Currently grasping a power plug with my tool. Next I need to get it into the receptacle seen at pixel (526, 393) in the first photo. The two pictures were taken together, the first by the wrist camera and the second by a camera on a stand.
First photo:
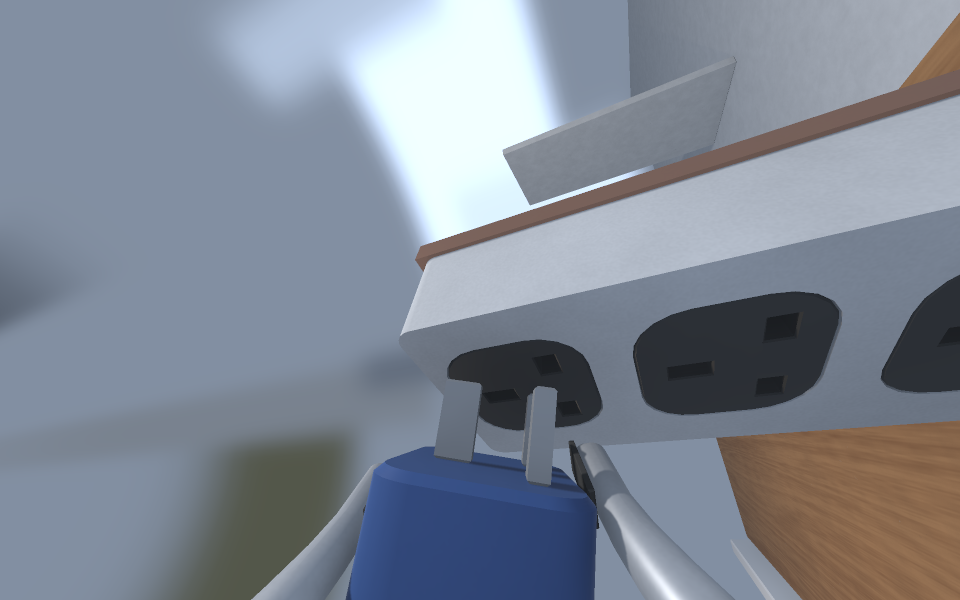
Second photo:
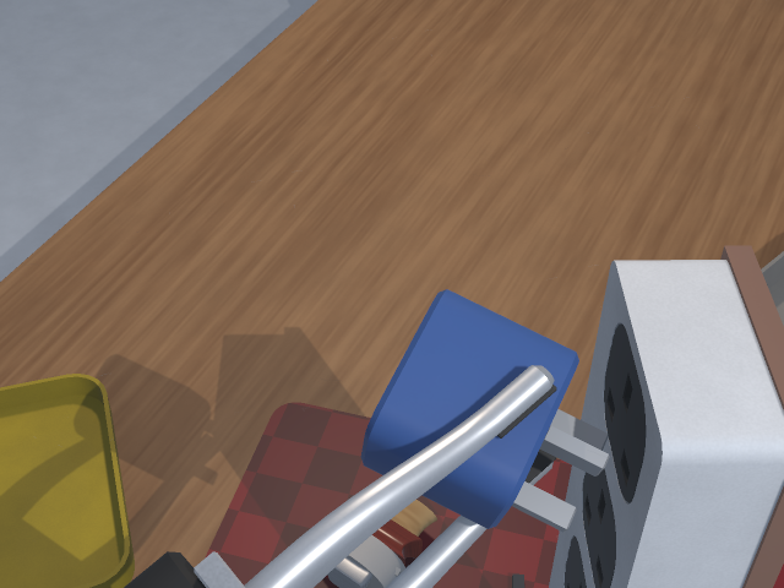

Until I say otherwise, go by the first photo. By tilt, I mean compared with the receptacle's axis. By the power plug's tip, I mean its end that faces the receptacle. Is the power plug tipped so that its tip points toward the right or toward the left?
Its tip points toward the right.
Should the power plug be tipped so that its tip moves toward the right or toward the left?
Its tip should move toward the left.
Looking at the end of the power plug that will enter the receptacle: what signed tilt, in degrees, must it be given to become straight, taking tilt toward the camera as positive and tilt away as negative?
-28°
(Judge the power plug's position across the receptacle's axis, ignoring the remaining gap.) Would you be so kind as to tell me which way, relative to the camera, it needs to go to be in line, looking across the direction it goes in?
Away from the camera
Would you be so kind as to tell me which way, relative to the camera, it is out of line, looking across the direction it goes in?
Toward the camera
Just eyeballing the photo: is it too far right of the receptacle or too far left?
It's too far left.
